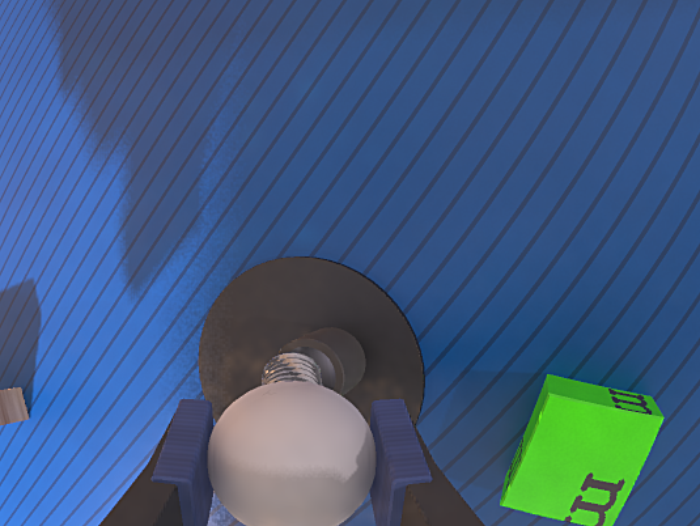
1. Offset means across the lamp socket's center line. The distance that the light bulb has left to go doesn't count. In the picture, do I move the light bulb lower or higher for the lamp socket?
Move it lower in the picture.
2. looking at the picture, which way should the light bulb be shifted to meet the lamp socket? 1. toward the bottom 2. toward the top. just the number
1
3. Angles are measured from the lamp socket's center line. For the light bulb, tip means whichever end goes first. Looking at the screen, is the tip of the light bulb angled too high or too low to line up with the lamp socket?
Too high
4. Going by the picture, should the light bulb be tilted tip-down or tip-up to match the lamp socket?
tip-down
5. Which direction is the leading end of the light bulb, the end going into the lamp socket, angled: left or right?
left
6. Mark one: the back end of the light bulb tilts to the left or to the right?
right
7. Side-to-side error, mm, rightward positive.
-2.5 mm
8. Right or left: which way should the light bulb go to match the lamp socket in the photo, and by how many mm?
Right, 2.5 mm
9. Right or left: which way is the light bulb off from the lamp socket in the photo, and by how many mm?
Left, 2.5 mm
